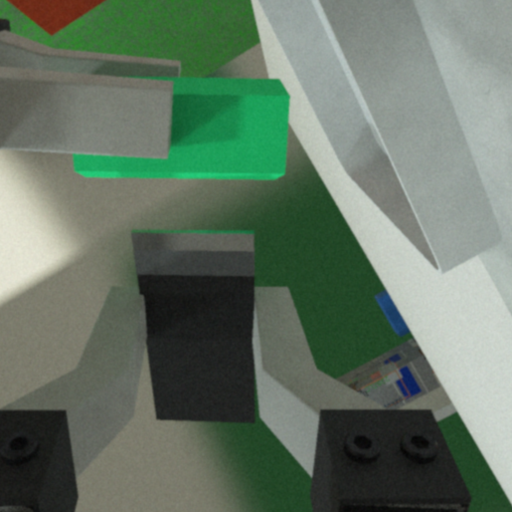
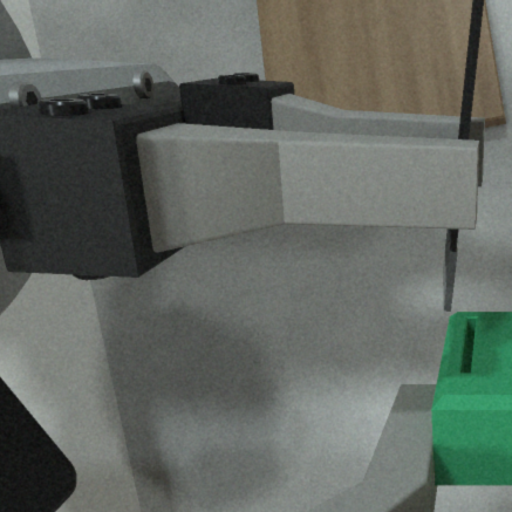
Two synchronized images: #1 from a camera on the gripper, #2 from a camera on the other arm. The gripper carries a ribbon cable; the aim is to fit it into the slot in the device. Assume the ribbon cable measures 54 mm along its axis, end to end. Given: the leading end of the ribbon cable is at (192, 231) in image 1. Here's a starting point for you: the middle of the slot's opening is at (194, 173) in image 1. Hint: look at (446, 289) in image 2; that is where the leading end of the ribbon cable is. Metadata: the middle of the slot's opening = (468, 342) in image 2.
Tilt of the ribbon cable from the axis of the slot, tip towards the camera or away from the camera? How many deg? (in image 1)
7° towards
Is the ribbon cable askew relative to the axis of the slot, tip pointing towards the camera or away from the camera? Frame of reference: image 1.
Towards
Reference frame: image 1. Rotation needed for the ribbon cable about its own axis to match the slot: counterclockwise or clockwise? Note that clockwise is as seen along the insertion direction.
Clockwise
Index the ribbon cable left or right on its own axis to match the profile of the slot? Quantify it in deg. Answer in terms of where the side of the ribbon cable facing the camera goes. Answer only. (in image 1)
5° right
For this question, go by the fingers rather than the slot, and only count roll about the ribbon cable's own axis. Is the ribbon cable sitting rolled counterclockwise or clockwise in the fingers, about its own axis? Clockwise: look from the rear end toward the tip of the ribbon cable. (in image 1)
Counterclockwise
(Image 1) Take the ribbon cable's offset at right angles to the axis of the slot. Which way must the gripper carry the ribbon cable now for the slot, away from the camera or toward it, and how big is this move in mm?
Away from the camera, 3.7 mm.
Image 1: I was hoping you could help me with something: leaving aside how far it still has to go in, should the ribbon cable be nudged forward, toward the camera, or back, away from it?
back
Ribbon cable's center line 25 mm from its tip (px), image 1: (199, 330)
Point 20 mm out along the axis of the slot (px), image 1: (194, 266)
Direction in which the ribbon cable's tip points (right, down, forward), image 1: [-0.03, -0.84, -0.54]
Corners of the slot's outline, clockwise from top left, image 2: (467, 317), (476, 317), (470, 372), (460, 372)
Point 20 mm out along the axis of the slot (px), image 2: (466, 237)
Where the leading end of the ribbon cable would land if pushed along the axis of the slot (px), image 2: (448, 343)
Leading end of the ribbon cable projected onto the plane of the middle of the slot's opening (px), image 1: (192, 179)
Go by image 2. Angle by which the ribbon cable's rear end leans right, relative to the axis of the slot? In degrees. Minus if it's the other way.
8
